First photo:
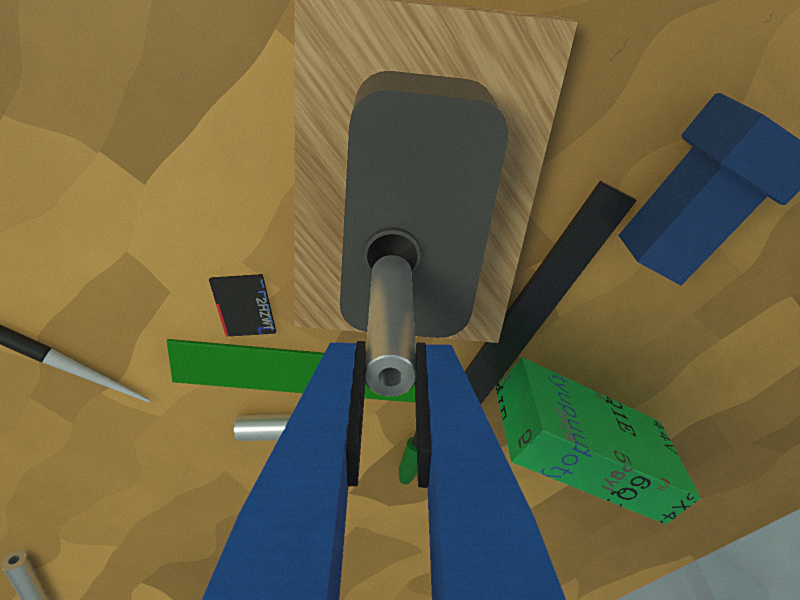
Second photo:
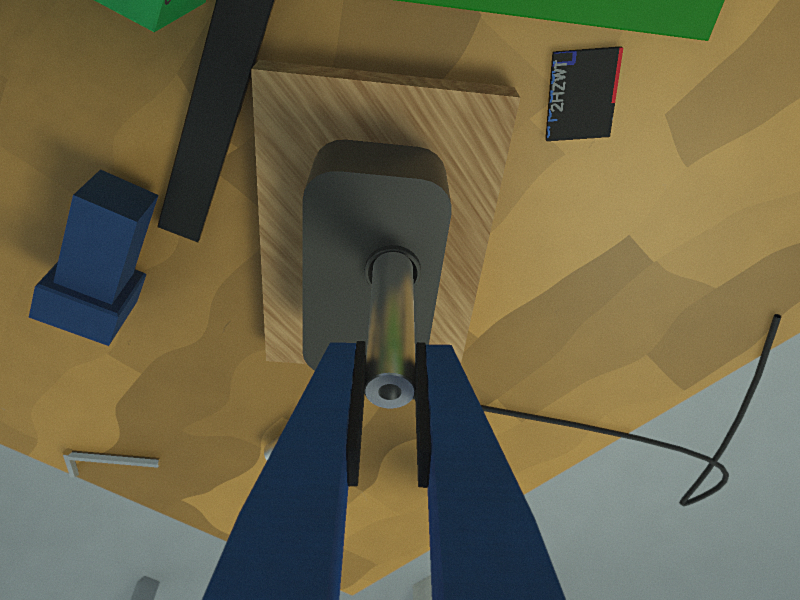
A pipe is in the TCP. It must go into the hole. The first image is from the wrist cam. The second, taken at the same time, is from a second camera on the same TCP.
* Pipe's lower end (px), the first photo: [391, 273]
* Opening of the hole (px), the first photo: [392, 256]
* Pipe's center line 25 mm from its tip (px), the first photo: [391, 311]
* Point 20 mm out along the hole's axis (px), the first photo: [391, 287]
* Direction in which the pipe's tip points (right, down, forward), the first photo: [-0.01, -0.52, 0.86]
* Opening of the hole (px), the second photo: [392, 273]
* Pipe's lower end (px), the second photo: [392, 268]
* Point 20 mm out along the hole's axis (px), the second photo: [392, 307]
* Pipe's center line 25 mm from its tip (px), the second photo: [391, 314]
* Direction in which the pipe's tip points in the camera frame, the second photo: [0.00, -0.62, 0.79]
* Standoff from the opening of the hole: 0.35 cm
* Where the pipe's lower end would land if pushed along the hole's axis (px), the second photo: [393, 263]
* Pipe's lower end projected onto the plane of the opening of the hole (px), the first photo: [391, 268]

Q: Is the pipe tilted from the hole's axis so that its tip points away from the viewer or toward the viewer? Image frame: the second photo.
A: Toward

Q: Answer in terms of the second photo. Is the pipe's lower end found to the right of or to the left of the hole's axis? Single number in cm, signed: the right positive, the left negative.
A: 0.00

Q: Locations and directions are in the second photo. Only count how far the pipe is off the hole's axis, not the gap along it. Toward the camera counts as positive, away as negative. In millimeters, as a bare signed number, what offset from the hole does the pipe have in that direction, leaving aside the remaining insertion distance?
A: 4.5

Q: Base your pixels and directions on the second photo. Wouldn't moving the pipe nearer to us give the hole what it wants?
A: No

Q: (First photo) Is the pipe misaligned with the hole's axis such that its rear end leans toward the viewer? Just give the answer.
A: Yes

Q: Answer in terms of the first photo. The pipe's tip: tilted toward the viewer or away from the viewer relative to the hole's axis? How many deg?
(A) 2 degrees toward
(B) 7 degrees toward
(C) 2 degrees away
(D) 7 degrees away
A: C
